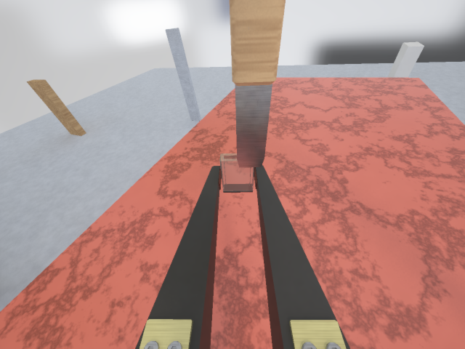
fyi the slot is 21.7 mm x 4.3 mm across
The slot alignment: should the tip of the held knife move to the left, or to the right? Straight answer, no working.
left

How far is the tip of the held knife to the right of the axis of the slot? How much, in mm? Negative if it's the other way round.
+9.8
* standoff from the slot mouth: 0.2 mm
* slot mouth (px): (237, 156)
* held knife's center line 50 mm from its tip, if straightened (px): (253, 96)
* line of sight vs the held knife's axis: 50 degrees

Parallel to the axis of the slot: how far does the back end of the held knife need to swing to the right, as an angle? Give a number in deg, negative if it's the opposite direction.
0
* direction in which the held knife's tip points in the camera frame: [0.04, 0.73, 0.68]
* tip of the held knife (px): (250, 167)

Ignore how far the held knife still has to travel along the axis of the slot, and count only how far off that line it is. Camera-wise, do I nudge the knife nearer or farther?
farther
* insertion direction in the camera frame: [0.04, 0.73, 0.69]

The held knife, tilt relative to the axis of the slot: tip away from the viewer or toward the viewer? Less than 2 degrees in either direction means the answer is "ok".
ok
